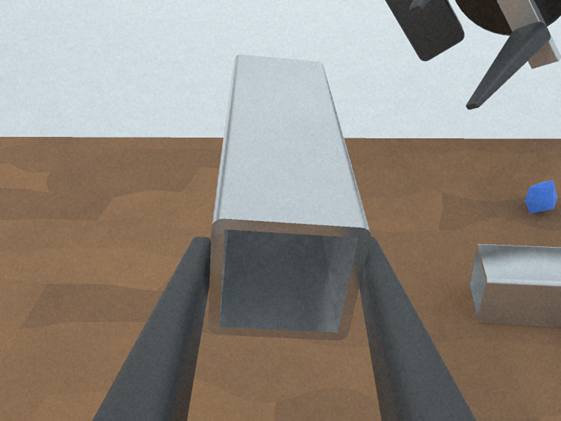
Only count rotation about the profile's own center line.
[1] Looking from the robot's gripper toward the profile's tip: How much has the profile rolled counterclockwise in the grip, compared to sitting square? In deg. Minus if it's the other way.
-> -6

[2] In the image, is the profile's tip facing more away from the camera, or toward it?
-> Away
